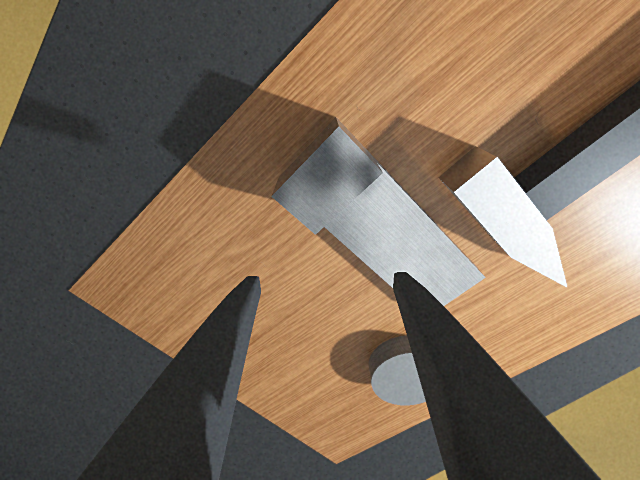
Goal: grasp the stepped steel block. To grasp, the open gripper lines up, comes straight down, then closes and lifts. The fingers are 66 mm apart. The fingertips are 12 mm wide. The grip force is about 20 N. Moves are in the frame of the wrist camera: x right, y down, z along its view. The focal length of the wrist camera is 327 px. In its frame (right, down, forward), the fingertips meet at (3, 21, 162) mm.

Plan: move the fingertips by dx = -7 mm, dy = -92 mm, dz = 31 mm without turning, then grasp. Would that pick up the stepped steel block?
No.

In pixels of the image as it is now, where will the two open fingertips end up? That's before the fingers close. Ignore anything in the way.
(257, 121) and (369, 118)

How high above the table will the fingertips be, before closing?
16 mm
